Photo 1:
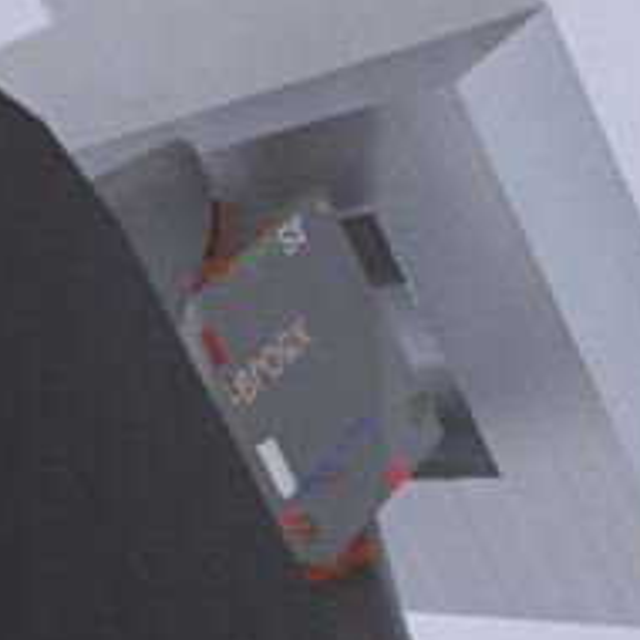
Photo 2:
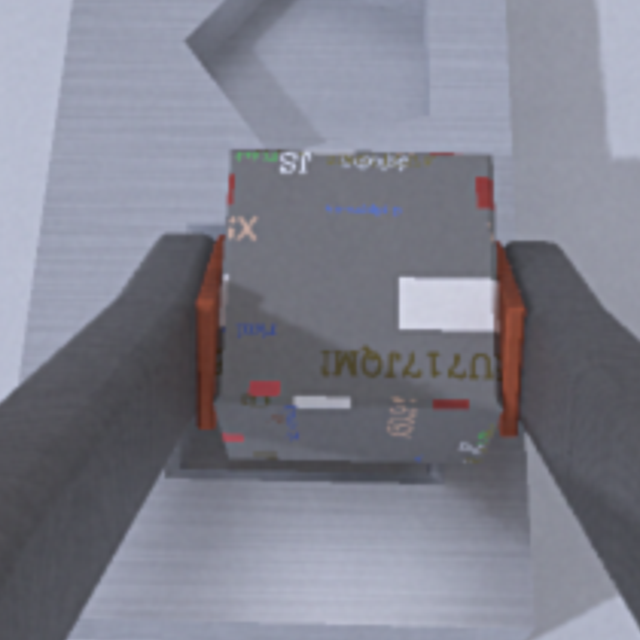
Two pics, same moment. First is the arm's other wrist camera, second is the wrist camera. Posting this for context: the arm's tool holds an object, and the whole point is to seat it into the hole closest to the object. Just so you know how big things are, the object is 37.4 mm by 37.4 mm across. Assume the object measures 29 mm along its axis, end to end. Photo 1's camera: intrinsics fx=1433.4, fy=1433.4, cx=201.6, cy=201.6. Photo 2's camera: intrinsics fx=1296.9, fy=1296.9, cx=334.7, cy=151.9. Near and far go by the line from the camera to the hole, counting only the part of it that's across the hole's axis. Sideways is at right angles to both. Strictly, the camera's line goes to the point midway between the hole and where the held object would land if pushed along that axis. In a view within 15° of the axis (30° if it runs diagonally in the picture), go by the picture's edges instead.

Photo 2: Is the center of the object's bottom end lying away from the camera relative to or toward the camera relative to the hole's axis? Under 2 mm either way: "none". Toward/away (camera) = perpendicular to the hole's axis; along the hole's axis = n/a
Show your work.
Photo 2: leading end at x=357, y=342, hole at x=309, y=347
Photo 1: leading end at x=286, y=322, hole at x=321, y=357
Let g be the gap along the axis, d the offset away from photo 2's camera, and s the offset to the right in photo 2
s ≈ 7.6 mm
In photo 2 it looks 0.3 mm out along the axis: 0.33 g + 0.94 d - 0.05 s = 0.3
In photo 1 it looks 0.2 mm out along the axis: 0.77 g + 0.58 d - 0.26 s = 0.2
Solving: g = 3.1 mm, d = -0.4 mm
Final answer: none

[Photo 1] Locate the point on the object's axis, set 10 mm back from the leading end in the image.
x=243, y=362

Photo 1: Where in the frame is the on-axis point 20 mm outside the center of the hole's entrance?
x=237, y=438

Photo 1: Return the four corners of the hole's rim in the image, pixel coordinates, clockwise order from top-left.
x=172, y=258, x=364, y=219, x=485, y=466, x=285, y=471

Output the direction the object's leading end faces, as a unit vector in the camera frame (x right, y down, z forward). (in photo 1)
[0.60, -0.47, 0.64]

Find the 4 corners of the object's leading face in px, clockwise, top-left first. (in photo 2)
x=248, y=235, x=469, y=240, x=475, y=459, x=236, y=454

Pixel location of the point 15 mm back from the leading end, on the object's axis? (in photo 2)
x=358, y=307

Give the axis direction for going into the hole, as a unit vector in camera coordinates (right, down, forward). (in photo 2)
[0.00, 0.47, 0.88]

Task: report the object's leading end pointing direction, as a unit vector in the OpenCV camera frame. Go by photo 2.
[0.00, 0.47, 0.88]

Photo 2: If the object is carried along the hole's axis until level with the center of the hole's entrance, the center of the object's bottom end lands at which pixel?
x=357, y=349

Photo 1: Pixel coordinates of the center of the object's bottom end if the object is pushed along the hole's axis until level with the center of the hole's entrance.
x=298, y=311
